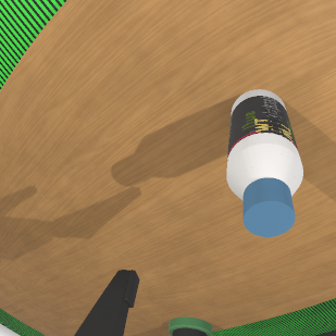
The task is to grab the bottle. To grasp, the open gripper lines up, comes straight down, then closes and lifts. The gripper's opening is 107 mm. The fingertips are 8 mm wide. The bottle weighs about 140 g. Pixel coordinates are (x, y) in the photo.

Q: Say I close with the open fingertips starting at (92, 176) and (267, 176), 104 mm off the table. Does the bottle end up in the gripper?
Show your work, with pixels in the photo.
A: Way in: a finger hits the bottle at (271, 208).
Answer: No
